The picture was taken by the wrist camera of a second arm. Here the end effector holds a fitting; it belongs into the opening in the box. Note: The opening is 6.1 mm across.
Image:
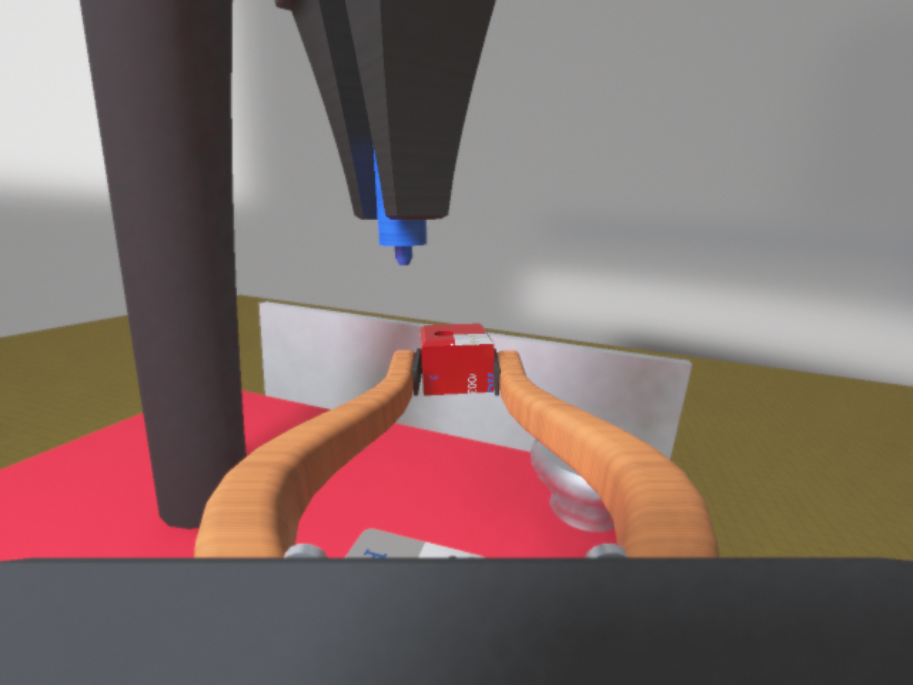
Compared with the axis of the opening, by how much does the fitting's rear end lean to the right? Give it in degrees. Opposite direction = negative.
0

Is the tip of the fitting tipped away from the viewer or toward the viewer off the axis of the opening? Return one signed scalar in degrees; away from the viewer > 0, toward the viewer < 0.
0

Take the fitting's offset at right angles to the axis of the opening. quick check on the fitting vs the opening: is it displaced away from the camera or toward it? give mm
away from the camera, 5.1 mm

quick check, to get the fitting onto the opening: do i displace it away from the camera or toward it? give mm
toward the camera, 5.1 mm
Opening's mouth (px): [443, 333]
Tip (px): [404, 264]
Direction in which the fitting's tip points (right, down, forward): [0.01, 0.96, 0.29]
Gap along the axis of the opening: 20.7 mm
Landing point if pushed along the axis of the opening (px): [407, 330]
